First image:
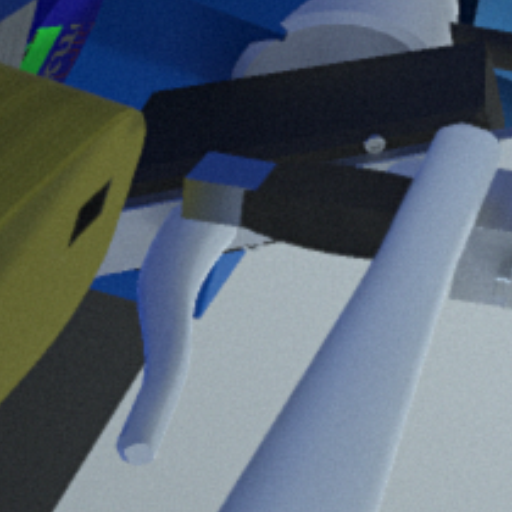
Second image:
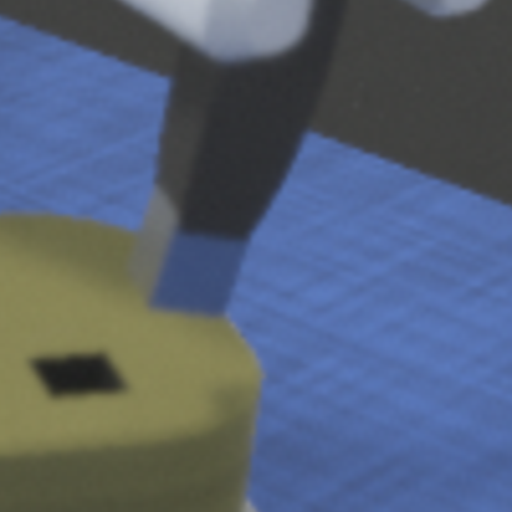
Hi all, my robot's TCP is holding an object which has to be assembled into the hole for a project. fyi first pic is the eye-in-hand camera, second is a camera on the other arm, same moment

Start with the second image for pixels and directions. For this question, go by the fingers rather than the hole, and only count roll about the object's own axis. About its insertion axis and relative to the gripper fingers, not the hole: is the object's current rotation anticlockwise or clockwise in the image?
clockwise

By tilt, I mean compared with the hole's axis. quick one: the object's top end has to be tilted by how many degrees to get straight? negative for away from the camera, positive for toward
+2.4°

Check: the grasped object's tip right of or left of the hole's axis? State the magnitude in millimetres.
6 mm right

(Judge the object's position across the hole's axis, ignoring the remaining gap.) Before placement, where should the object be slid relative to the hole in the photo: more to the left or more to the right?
It should be slid more to the left.
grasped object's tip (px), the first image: (194, 184)
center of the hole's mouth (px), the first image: (90, 211)
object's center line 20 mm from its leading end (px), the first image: (391, 217)
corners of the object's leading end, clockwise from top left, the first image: (208, 151), (204, 190), (180, 217), (184, 177)
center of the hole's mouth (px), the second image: (78, 374)
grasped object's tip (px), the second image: (173, 295)
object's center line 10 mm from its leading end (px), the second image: (219, 159)
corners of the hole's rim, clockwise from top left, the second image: (27, 358), (103, 352), (130, 390), (52, 397)
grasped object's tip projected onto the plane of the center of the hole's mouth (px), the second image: (162, 391)
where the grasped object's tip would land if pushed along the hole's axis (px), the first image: (120, 159)

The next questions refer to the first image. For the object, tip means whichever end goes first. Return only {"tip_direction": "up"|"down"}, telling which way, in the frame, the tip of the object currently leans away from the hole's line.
{"tip_direction": "down"}

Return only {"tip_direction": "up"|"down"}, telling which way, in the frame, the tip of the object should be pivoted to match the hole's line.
{"tip_direction": "up"}
